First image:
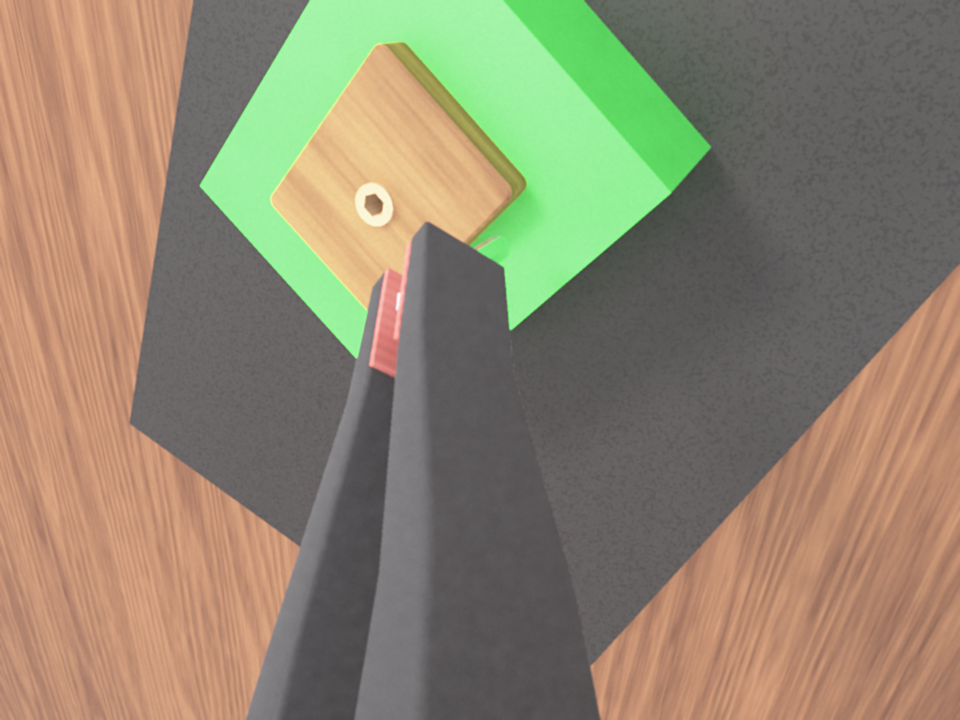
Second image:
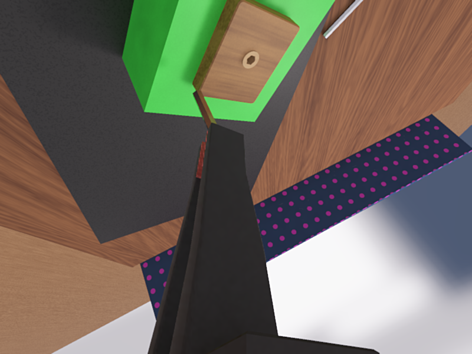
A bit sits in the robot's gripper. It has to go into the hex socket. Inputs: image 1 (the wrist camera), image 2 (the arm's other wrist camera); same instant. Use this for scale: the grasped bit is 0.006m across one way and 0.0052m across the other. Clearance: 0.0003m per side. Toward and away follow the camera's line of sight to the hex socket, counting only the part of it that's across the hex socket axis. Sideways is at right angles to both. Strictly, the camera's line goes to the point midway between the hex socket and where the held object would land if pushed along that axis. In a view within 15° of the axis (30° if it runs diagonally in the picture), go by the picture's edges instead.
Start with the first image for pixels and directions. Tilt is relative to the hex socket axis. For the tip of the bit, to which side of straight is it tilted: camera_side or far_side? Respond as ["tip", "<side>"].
["tip", "far_side"]

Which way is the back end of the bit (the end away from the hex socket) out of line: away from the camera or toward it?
Toward it

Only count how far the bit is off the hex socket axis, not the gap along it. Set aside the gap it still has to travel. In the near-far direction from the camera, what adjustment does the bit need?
Move it farther from the camera.

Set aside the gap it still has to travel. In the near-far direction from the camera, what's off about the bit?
It's too near the camera.

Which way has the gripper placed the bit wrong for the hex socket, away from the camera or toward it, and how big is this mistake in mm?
Toward the camera, 31 mm.

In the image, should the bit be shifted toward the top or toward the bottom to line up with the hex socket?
Toward the top
